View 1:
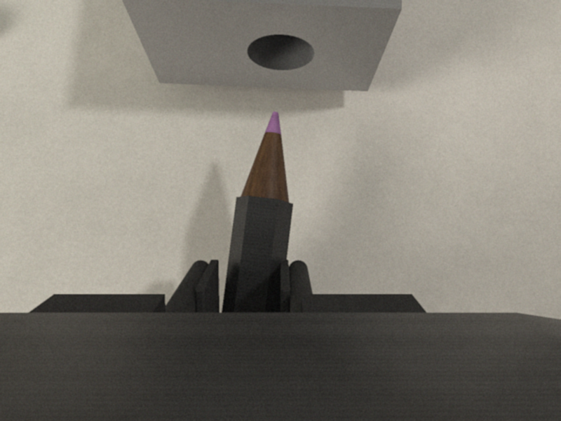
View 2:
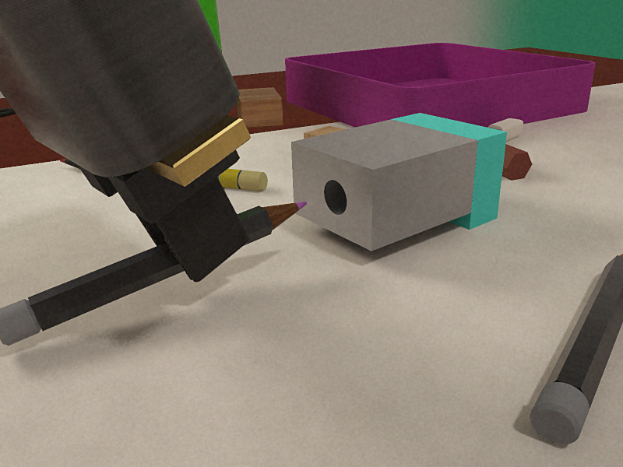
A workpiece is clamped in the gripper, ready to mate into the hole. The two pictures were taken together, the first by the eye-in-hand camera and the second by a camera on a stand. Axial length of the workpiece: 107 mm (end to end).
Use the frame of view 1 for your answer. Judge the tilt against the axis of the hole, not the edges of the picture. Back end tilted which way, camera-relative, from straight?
Away from the camera.

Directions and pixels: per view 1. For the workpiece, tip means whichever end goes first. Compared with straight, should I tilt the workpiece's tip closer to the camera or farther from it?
Farther from the camera.

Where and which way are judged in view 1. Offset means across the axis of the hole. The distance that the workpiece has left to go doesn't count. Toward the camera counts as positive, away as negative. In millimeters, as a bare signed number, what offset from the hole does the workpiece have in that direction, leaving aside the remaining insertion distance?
1

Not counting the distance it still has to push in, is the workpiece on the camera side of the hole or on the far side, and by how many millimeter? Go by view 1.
On the camera side, 1 mm.

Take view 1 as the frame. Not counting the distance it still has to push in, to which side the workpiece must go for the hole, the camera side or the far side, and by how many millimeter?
To the far side, 1 mm.

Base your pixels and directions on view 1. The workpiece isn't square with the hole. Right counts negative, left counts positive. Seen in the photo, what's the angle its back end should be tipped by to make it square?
-5°

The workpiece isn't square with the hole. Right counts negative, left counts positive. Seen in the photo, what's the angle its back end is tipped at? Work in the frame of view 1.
5°

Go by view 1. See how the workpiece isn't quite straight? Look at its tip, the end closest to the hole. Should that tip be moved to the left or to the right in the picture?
Left
